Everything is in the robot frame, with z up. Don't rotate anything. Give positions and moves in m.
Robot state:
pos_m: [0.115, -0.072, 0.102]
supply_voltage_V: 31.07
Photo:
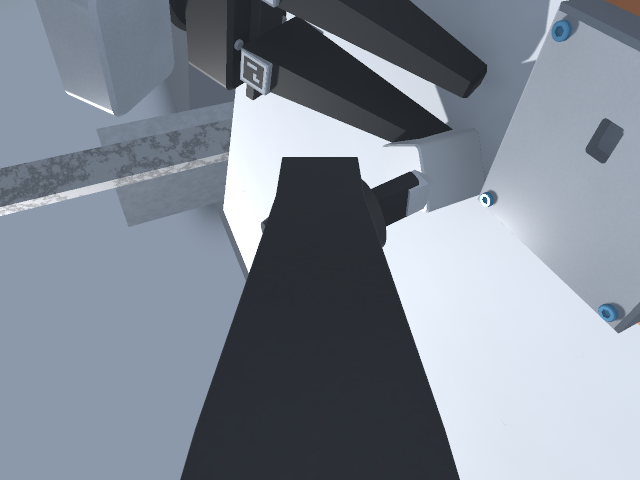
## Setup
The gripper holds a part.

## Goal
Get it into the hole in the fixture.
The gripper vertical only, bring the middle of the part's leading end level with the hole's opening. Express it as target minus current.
[0.000, 0.000, -0.051]
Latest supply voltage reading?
31.07 V
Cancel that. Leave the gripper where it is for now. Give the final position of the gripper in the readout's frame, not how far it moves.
[0.115, -0.072, 0.102]
